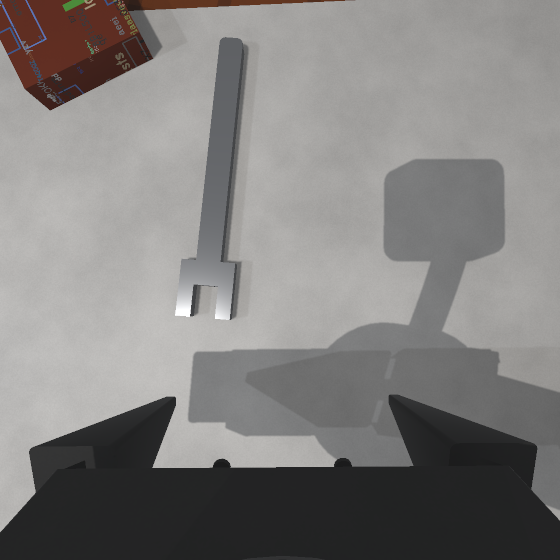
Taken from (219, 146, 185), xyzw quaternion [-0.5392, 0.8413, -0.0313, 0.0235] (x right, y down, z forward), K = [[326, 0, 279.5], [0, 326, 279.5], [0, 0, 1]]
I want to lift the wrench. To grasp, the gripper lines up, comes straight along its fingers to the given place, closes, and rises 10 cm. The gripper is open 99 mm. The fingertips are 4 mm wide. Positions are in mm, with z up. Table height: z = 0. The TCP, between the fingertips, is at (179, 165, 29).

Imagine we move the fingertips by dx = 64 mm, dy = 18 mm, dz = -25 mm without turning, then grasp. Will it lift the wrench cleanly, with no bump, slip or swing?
Yes

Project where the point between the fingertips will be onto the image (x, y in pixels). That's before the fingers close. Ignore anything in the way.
(205, 293)

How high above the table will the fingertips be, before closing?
4 mm

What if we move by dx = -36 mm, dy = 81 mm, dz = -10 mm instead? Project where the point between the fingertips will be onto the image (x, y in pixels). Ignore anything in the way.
(159, 536)

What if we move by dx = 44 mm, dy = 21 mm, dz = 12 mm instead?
(196, 334)

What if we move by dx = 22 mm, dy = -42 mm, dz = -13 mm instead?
(338, 318)

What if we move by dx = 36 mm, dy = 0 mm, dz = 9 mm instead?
(248, 330)

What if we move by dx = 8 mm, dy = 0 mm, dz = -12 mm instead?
(275, 377)

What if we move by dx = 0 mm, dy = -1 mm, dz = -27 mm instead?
(282, 385)
